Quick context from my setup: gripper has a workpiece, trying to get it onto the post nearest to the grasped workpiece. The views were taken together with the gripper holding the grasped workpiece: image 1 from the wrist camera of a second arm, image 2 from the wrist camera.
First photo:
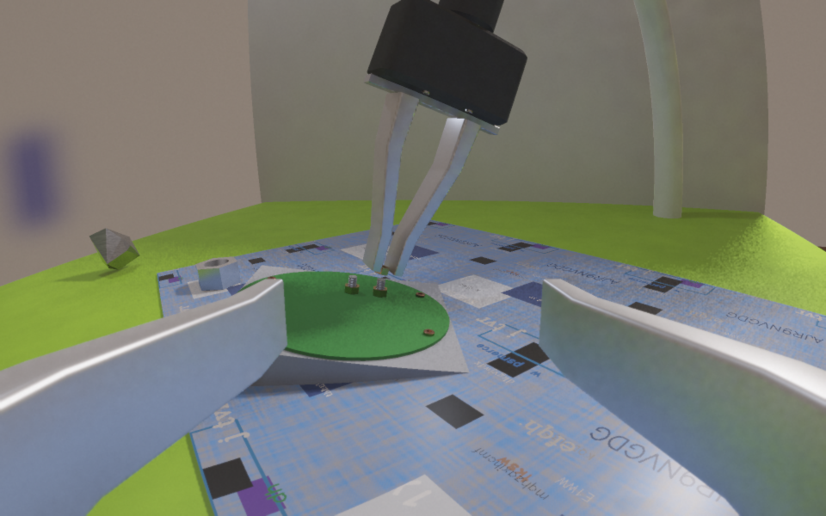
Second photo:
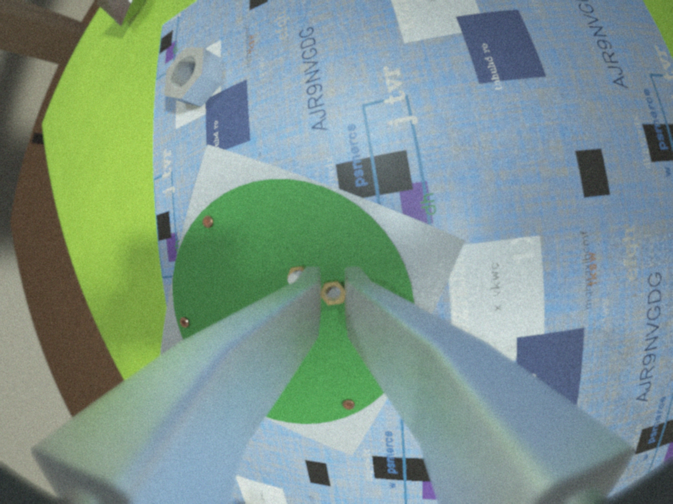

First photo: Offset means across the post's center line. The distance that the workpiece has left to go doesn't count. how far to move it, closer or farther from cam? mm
closer, 4 mm

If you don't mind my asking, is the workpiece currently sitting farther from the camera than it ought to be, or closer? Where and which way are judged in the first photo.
farther

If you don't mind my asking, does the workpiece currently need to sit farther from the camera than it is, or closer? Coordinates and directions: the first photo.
closer

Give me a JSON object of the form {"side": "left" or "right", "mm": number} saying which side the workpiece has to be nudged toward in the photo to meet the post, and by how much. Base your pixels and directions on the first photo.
{"side": "right", "mm": 1}

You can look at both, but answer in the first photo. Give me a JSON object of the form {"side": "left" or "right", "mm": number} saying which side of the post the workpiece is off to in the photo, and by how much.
{"side": "left", "mm": 1}

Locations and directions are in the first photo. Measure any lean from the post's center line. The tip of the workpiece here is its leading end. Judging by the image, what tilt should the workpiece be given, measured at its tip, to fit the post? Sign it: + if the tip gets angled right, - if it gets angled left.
11.1°

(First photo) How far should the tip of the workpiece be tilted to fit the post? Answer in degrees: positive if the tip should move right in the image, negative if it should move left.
+11.1°
